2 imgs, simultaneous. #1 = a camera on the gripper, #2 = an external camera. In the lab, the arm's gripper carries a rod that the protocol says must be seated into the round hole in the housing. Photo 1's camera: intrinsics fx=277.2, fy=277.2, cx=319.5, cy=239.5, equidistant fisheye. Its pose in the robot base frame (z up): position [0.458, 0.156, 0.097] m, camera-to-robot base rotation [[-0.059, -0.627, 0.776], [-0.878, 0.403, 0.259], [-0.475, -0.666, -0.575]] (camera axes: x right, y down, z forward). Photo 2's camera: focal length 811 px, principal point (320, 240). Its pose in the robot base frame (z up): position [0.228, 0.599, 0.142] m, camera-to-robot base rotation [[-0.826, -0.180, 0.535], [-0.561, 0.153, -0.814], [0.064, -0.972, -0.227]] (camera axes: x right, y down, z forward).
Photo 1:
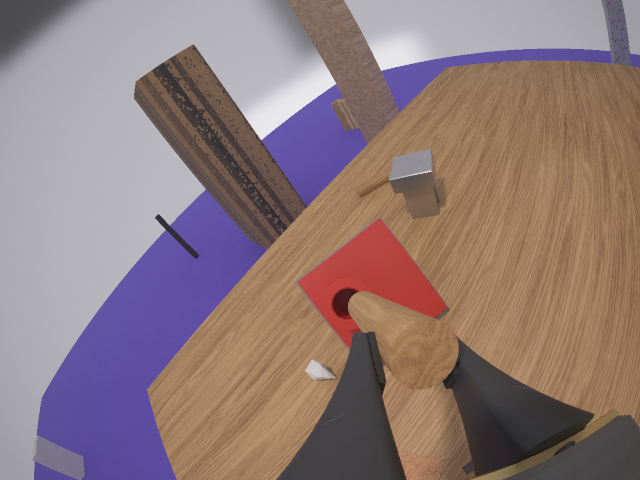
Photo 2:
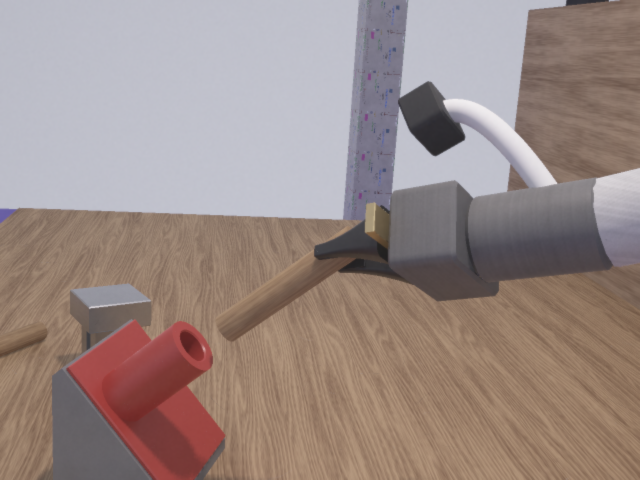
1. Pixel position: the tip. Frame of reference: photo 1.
(363, 306)
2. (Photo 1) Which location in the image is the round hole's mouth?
(348, 304)
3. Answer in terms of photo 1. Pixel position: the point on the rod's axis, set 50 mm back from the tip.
(379, 319)
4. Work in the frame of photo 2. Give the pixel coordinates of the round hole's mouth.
(193, 345)
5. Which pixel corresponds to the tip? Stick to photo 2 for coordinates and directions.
(225, 328)
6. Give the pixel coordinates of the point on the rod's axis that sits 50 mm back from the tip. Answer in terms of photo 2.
(282, 289)
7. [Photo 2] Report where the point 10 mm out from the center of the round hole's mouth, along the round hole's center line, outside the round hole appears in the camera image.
(203, 337)
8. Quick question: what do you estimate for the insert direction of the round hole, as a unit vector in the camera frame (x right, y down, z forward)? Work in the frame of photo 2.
[-0.77, 0.57, 0.29]
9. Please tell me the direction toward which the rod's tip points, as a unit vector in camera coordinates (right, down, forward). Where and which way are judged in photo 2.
[-0.79, 0.55, 0.27]
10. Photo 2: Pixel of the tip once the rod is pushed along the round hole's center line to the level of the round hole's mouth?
(200, 347)
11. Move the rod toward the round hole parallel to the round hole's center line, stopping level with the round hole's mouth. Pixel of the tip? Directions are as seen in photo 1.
(359, 303)
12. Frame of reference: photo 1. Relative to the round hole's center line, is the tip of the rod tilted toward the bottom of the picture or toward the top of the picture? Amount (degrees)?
Up, 1°
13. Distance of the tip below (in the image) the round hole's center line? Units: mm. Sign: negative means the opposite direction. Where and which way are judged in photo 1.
-0.7
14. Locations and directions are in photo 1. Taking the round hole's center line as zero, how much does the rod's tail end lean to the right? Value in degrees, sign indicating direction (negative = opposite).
2
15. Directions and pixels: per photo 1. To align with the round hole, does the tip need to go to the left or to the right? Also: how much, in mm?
Left, 8.1 mm
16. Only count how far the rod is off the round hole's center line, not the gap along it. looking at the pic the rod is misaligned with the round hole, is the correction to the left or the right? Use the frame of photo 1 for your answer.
to the left
